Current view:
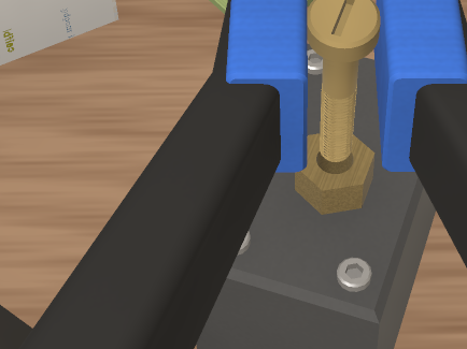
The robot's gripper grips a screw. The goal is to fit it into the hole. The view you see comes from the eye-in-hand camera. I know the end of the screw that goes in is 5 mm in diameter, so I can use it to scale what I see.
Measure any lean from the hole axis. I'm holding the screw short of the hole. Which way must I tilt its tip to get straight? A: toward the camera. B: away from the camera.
A
